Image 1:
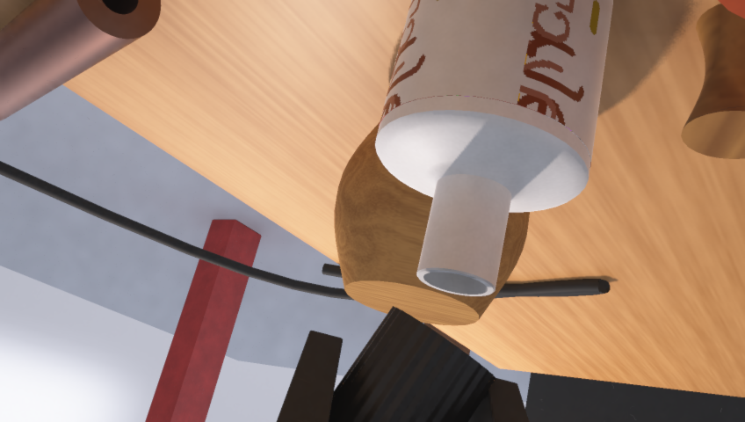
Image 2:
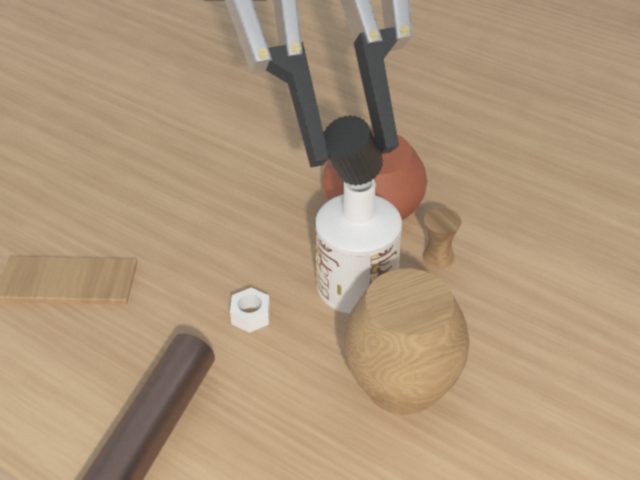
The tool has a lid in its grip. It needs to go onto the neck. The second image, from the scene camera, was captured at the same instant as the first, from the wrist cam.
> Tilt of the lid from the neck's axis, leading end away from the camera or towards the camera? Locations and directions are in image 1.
Towards
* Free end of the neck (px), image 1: (455, 283)
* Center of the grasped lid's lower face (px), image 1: (443, 342)
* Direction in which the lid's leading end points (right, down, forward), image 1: [0.58, -0.80, 0.16]
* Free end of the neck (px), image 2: (359, 183)
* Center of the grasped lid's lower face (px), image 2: (359, 164)
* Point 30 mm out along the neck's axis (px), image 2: (360, 134)
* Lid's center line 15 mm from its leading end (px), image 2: (351, 147)
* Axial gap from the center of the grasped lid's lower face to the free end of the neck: 11.6 mm
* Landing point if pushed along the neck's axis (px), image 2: (359, 183)
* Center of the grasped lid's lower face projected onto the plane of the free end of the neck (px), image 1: (455, 283)
